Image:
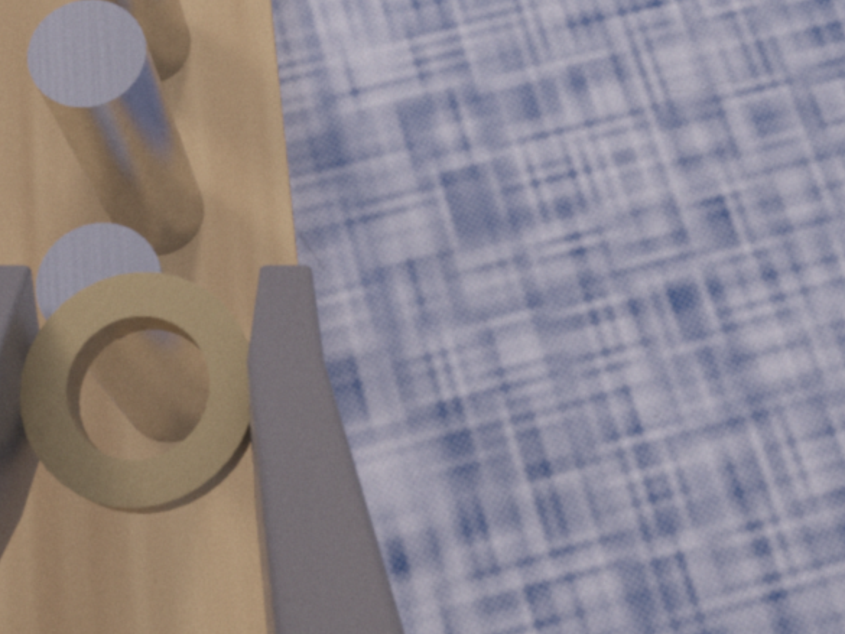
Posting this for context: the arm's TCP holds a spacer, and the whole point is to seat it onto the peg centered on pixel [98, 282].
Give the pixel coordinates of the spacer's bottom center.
(148, 398)
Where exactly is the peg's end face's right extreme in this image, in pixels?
(161, 282)
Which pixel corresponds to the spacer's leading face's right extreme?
(261, 398)
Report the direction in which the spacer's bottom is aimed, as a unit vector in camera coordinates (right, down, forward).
[0.00, 0.34, 0.94]
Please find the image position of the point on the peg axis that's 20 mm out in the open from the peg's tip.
(62, 226)
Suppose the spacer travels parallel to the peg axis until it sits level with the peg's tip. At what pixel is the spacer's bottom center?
(152, 403)
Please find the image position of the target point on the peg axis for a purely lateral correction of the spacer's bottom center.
(94, 275)
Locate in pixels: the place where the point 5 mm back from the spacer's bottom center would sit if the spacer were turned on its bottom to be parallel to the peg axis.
(141, 387)
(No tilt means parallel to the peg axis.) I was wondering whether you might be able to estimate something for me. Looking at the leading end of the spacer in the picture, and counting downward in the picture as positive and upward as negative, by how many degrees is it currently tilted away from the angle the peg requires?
-3°
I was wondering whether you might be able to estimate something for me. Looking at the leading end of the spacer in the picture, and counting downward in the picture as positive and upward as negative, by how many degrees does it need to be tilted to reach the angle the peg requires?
+3°
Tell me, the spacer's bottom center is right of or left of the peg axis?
right
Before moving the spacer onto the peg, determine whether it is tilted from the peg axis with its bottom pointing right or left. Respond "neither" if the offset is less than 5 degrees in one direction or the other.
neither
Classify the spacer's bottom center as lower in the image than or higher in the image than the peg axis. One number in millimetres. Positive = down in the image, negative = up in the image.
13.3
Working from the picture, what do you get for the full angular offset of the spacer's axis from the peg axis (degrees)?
3 degrees
